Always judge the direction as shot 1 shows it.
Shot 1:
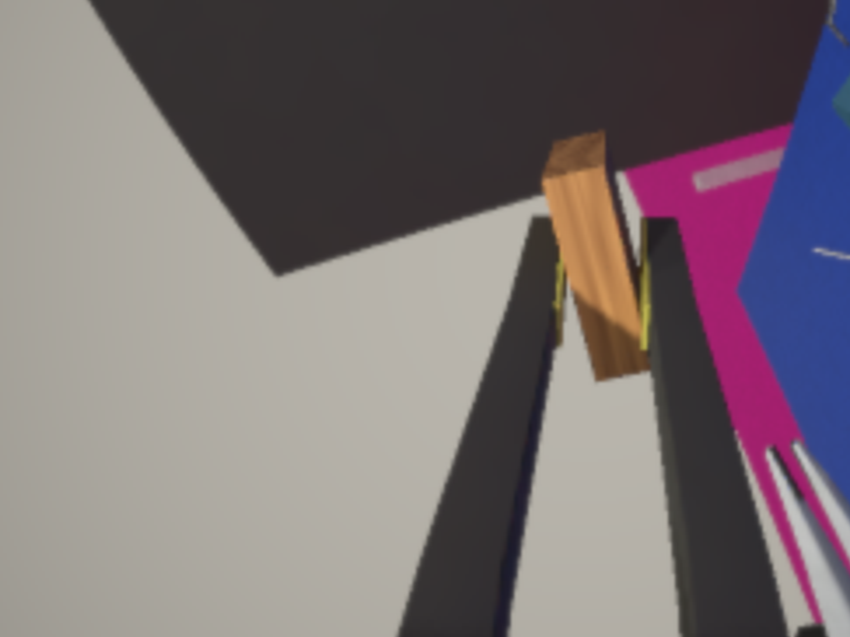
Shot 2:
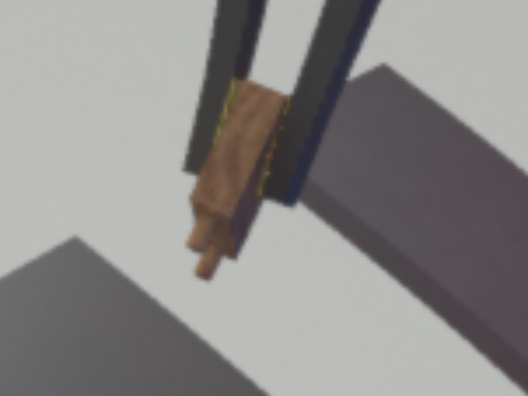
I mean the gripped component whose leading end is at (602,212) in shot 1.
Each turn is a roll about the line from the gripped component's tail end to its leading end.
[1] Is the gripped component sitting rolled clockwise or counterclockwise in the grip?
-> counterclockwise

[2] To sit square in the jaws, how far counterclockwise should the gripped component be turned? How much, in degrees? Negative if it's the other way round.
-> -14
